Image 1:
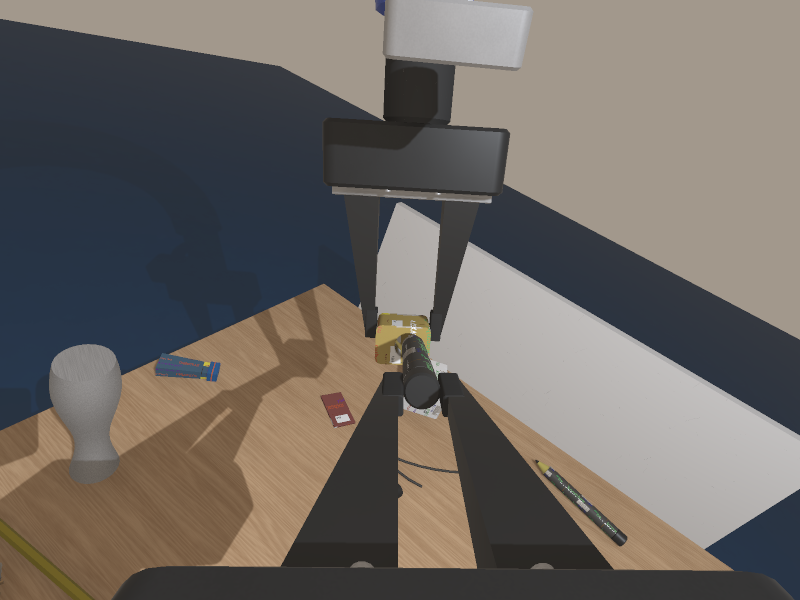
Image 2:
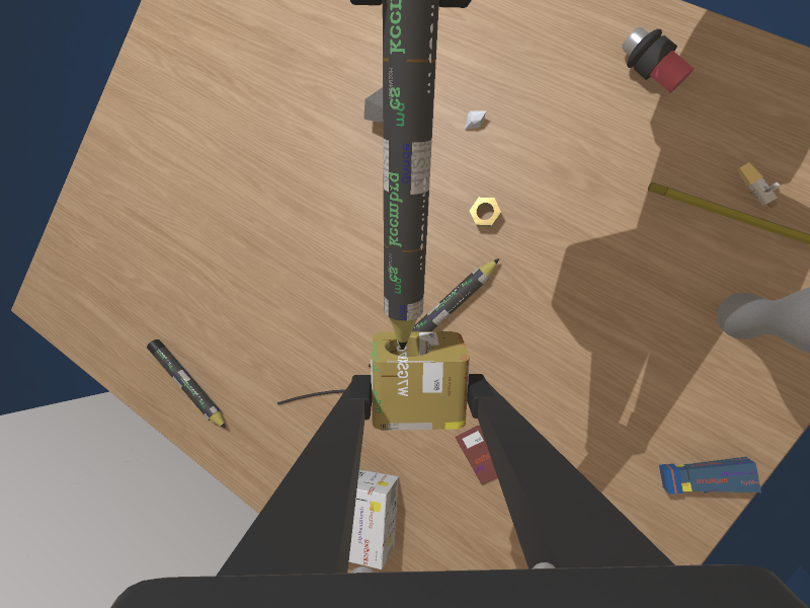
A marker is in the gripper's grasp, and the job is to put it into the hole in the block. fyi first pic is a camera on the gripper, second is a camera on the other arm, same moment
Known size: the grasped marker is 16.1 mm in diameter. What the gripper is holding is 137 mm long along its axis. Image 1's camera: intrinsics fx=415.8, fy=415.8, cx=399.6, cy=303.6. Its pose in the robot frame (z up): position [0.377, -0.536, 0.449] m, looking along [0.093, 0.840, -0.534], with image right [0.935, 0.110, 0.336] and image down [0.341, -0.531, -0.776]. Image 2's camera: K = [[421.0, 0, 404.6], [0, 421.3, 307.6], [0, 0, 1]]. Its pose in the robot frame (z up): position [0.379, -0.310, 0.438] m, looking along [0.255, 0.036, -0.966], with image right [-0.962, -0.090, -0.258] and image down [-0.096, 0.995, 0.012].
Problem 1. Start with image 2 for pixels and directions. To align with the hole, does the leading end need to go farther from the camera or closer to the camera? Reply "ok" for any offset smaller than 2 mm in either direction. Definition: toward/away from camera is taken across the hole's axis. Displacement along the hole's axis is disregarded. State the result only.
farther
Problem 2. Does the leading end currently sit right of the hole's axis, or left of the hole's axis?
left
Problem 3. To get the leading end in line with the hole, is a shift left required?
no
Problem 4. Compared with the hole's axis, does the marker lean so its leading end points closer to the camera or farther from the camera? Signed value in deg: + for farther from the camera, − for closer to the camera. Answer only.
+11
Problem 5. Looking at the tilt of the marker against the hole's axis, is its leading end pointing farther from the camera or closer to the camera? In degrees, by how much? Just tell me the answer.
farther, 11 deg
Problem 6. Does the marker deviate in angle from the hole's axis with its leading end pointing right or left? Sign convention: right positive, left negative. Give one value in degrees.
-1
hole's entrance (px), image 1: (408, 346)
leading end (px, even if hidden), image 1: (412, 342)
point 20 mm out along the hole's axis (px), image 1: (408, 356)
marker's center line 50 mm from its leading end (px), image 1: (414, 354)
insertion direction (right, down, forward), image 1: [0.00, -0.26, 0.97]
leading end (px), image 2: (402, 348)
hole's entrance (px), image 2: (409, 345)
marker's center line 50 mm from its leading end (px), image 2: (405, 240)
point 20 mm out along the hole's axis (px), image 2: (409, 302)
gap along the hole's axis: 0.3 mm
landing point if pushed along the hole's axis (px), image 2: (402, 349)
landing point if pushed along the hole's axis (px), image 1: (412, 342)
